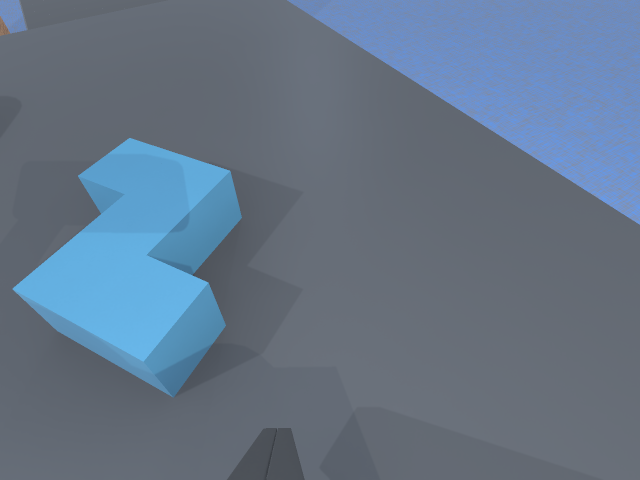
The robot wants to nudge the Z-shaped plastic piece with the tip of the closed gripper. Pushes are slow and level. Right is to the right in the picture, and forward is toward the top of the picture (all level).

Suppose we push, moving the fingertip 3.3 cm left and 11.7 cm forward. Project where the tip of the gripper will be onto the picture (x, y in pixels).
(223, 167)

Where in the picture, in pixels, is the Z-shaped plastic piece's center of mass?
(148, 246)

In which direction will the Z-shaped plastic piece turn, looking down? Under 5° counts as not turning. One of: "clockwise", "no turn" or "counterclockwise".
counterclockwise

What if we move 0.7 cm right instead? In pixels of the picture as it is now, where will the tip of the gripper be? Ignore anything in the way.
(304, 454)
